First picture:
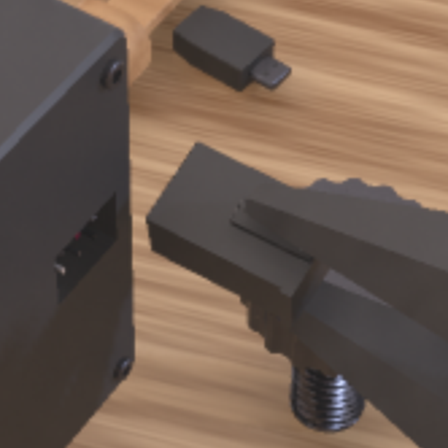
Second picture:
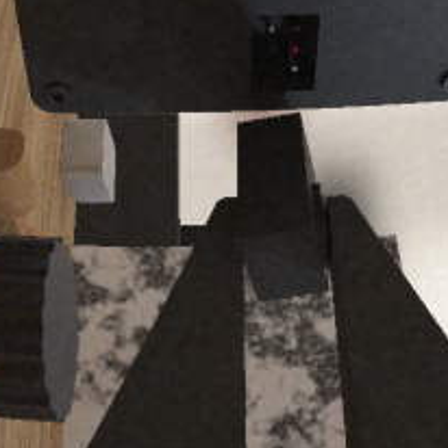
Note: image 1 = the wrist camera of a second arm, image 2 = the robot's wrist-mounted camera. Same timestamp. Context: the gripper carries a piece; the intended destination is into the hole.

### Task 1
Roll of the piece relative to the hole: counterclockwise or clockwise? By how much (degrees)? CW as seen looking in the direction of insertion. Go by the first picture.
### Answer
13° counterclockwise

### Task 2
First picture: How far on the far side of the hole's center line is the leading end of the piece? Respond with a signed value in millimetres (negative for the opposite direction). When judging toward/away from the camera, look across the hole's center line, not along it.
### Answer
+11

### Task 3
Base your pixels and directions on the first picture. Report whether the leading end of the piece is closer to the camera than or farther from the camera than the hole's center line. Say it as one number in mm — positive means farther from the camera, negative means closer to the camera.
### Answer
+11

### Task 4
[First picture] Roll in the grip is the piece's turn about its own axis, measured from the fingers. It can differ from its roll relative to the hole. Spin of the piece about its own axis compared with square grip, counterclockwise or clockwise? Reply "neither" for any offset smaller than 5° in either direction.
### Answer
Counterclockwise

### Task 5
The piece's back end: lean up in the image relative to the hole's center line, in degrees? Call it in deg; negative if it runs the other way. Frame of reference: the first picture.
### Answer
0

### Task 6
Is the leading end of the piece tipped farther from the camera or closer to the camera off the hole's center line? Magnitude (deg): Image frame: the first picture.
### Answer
4° closer
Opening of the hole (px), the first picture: (86, 248)
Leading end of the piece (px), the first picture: (173, 195)
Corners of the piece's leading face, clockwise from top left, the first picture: (196, 140), (200, 175), (150, 250), (144, 217)
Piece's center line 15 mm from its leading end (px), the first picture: (254, 237)
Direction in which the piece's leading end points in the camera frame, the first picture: [-0.85, -0.47, 0.25]
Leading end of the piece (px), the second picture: (277, 147)
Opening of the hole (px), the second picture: (284, 54)
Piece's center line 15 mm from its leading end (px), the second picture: (281, 210)
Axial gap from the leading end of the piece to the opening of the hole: 4 mm
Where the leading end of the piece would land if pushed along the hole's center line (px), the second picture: (274, 131)
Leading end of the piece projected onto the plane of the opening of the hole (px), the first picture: (149, 184)
